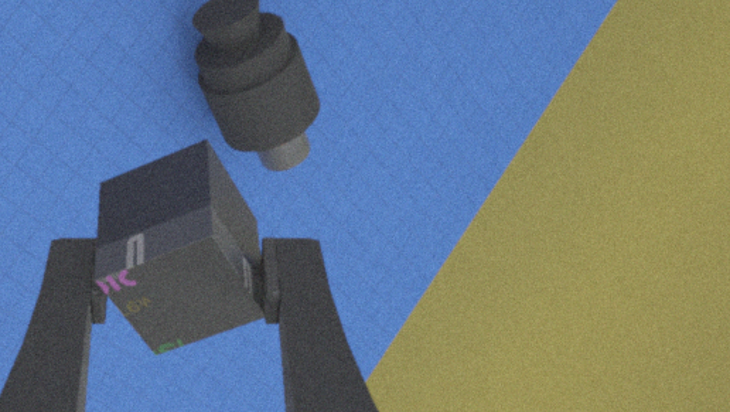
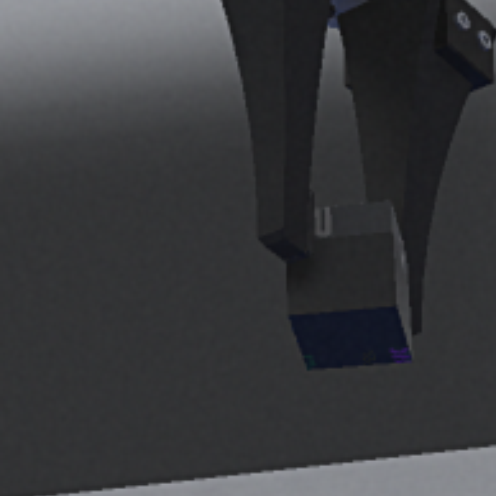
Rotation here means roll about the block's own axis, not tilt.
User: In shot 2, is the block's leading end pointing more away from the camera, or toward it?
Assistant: Toward
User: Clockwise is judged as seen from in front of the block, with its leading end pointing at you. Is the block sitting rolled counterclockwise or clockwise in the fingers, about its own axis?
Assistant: Clockwise
